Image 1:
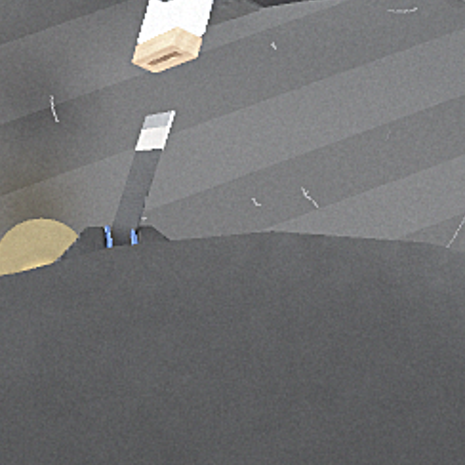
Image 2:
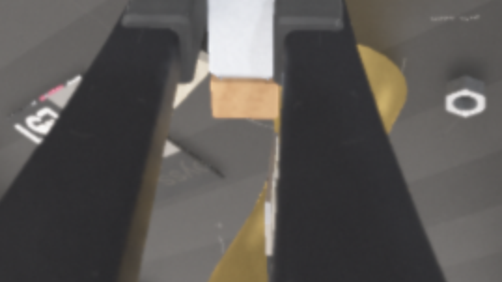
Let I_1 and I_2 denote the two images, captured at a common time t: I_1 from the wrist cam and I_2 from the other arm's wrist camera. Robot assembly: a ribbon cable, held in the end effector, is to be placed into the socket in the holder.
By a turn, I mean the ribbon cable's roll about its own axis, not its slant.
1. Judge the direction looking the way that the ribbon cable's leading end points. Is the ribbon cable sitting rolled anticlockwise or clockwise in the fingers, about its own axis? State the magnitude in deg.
clockwise, 21°
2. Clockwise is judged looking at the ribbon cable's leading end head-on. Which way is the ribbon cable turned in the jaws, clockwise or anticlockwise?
anticlockwise
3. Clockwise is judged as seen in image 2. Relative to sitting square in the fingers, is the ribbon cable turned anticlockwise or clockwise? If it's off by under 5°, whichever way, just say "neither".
anticlockwise
